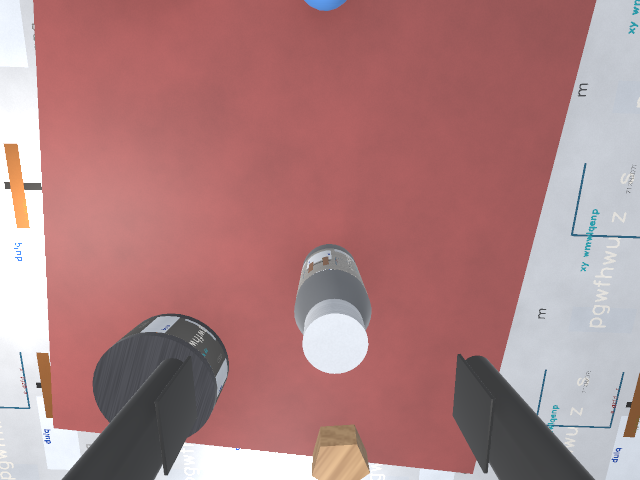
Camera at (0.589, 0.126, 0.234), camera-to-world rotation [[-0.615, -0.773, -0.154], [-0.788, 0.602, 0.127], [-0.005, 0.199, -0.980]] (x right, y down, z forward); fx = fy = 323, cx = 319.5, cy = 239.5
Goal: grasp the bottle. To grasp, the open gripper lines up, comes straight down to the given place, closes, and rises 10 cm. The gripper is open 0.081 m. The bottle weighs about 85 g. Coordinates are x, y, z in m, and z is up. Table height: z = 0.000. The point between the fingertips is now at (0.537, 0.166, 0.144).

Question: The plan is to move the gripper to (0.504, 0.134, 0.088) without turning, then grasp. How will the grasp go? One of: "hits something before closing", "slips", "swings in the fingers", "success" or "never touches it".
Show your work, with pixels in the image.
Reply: Open fingertips: (333, 325) and (500, 323)
Their height above the table: 0.088 m
Way in: a finger hits the bottle at (332, 369).
Answer: hits something before closing
